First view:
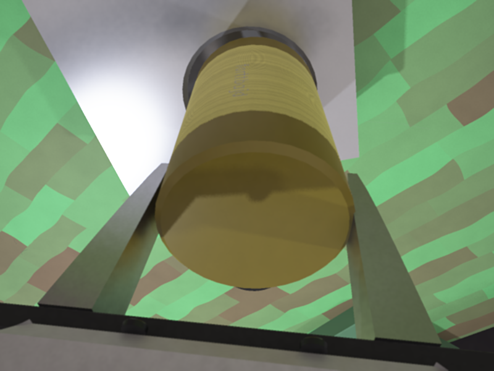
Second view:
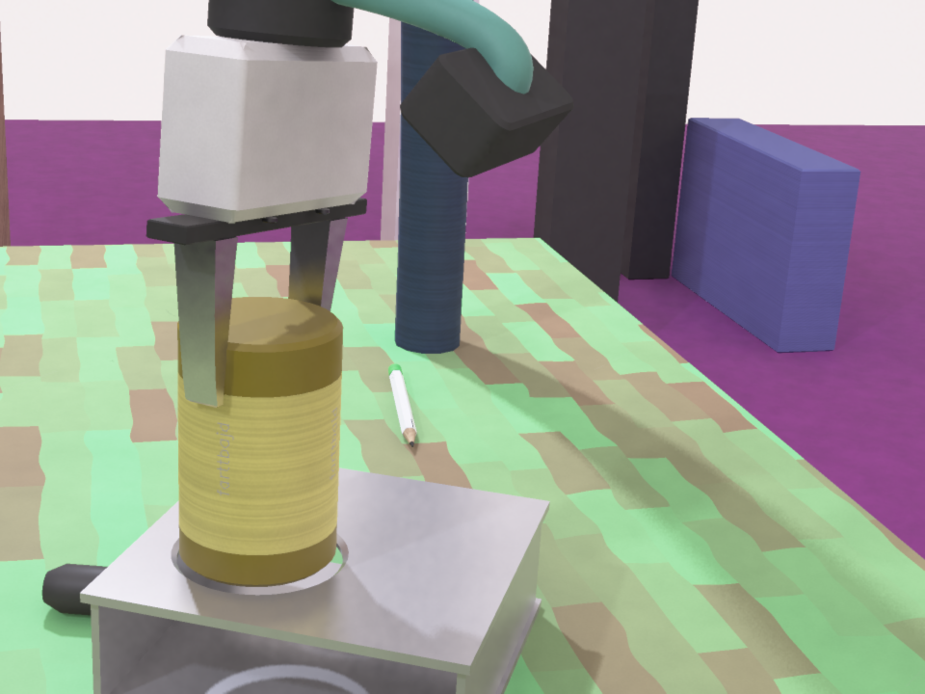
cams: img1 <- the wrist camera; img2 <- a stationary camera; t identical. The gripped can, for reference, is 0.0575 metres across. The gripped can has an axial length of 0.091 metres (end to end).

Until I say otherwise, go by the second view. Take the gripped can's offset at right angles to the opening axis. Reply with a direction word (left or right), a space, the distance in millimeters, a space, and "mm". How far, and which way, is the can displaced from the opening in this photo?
left 0.9 mm
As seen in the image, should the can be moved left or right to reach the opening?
Right
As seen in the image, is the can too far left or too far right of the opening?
Too far left
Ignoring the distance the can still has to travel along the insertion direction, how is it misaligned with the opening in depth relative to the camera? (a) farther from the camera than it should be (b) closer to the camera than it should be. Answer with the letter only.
b
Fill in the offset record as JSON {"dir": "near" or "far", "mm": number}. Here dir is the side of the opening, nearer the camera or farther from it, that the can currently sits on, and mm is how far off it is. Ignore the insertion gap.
{"dir": "near", "mm": 2.2}
